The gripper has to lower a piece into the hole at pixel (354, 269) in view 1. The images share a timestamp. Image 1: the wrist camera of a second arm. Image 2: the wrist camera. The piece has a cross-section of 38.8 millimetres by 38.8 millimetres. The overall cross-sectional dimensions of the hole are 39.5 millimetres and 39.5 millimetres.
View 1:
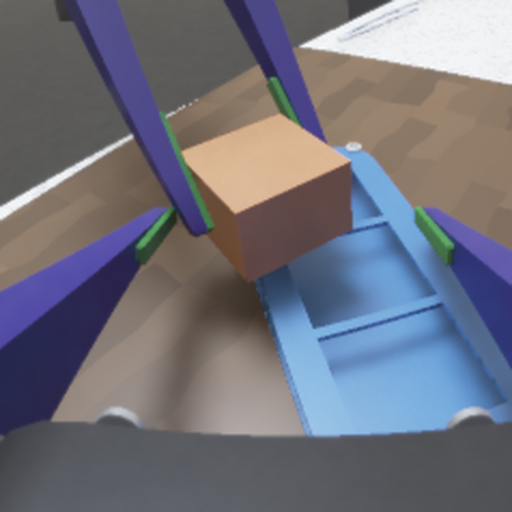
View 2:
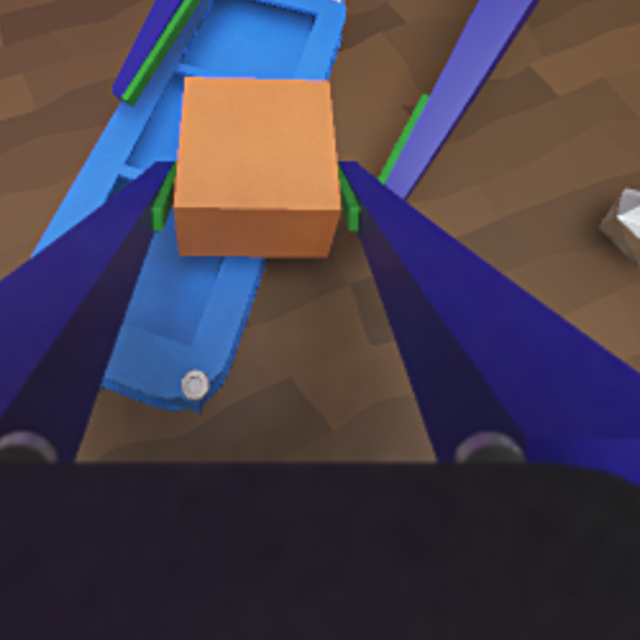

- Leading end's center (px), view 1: [269, 223]
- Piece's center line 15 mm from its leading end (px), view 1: [264, 187]
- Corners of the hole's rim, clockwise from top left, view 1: [279, 246], [387, 220], [437, 294], [313, 329]
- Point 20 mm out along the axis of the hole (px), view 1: [354, 220]
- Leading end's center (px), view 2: [253, 191]
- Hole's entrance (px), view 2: [207, 131]
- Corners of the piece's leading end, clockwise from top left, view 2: [188, 132], [318, 135], [327, 257], [179, 255]
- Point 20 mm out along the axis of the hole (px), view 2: [204, 93]
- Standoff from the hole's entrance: 10 mm
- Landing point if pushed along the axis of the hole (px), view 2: [253, 207]
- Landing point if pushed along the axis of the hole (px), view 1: [272, 246]
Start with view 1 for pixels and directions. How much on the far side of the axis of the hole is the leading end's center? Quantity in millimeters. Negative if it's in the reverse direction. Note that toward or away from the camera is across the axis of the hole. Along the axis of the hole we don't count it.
14
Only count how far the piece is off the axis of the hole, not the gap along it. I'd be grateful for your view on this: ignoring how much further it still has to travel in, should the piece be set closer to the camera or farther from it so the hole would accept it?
closer
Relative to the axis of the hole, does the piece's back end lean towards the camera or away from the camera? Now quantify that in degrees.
1.7° towards
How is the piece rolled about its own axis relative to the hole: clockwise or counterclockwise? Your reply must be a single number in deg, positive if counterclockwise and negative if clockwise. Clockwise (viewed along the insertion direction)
18.6
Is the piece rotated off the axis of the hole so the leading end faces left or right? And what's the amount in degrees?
0.4° right
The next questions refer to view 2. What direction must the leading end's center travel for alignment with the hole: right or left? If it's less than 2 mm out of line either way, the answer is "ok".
Left
